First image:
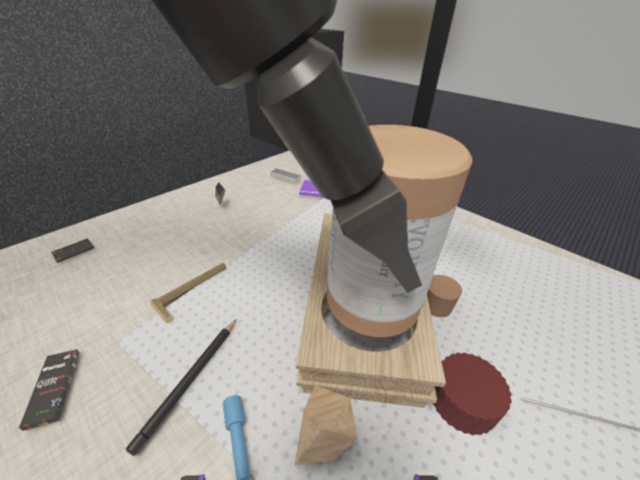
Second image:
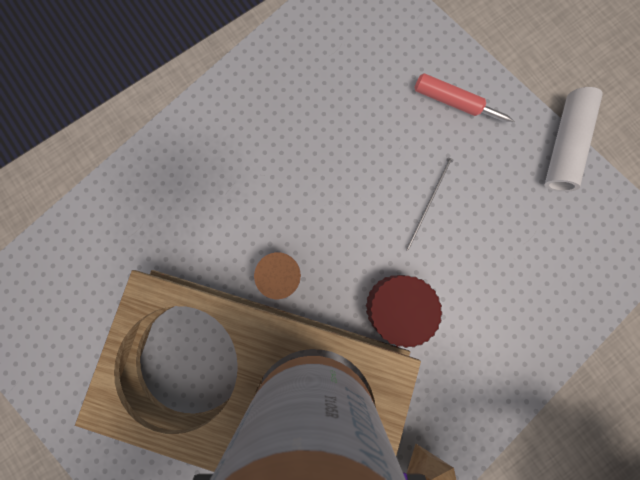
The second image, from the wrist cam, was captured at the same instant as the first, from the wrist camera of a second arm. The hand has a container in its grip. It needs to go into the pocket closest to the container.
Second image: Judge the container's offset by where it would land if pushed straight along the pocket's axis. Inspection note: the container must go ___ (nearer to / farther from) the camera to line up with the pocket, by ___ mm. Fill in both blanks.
Farther from, 1.5 mm
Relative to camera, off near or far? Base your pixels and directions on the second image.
Near
